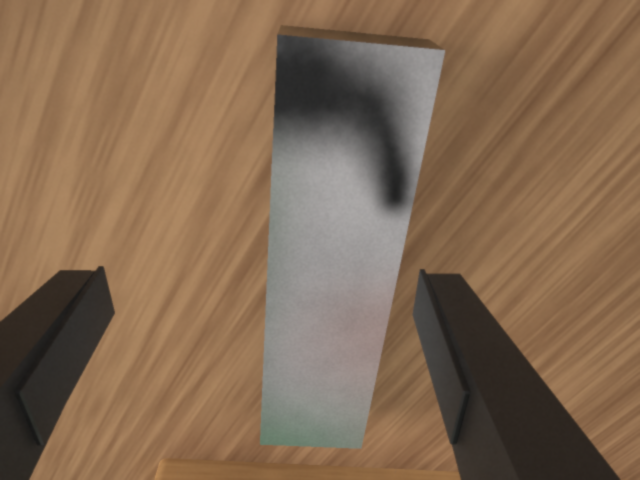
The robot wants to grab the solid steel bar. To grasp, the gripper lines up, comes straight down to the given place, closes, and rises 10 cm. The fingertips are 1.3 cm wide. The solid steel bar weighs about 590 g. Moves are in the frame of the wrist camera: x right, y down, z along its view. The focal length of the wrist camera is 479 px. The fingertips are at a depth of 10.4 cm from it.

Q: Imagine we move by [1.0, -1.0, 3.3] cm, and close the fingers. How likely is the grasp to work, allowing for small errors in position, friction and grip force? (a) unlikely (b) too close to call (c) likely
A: c

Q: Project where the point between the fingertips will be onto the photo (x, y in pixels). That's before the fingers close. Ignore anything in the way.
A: [314, 245]

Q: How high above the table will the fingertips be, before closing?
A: 0.7 cm
